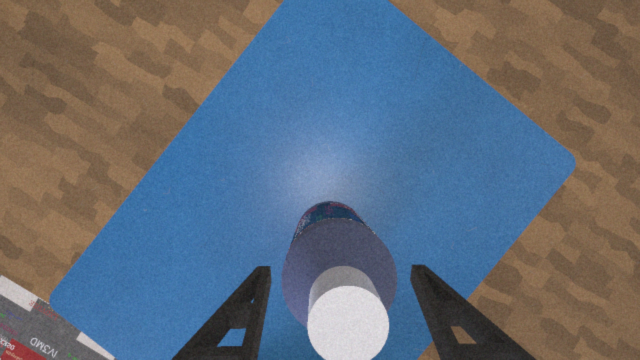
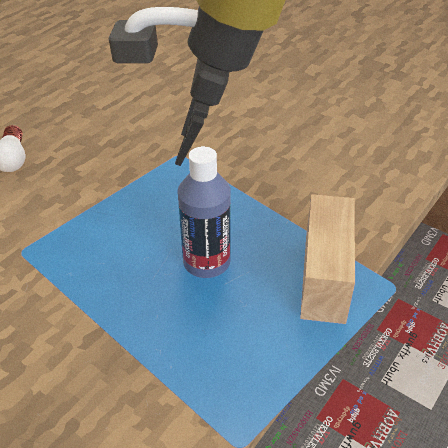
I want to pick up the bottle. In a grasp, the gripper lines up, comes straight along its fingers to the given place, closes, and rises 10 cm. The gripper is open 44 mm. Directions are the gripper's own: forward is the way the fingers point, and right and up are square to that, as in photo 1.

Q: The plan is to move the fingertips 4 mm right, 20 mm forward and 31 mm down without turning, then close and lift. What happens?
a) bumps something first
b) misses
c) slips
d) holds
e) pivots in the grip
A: d

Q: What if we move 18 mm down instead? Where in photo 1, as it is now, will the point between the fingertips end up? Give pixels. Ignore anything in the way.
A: (340, 318)

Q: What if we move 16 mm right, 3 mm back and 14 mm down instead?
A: (391, 314)

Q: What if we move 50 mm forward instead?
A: (333, 203)

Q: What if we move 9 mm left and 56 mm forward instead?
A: (313, 197)

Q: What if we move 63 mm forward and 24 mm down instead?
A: (331, 234)

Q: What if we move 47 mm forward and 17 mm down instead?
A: (333, 238)

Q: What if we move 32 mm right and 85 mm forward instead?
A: (388, 175)
